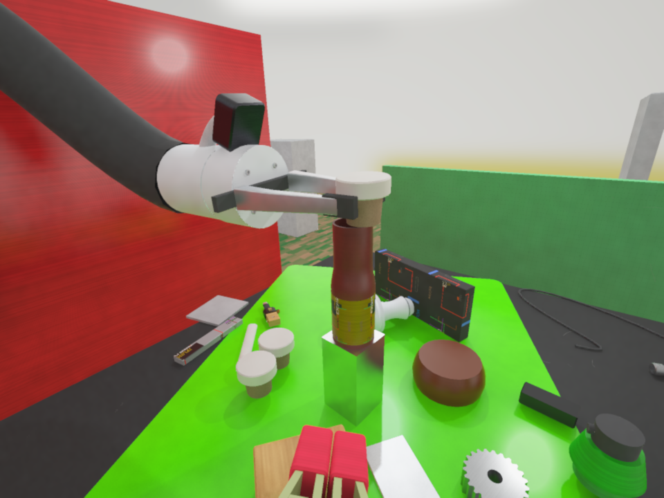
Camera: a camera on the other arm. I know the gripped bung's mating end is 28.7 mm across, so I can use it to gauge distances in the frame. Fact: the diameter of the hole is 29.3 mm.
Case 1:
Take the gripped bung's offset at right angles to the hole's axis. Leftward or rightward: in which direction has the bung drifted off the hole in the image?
Rightward
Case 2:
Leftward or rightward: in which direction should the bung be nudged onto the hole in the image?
Leftward
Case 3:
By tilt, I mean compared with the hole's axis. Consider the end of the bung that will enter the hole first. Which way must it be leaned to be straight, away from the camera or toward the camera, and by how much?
Toward the camera, 3°
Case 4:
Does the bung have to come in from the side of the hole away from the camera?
No
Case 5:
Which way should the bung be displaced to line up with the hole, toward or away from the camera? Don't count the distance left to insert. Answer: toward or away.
away
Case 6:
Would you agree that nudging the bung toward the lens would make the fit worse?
Yes
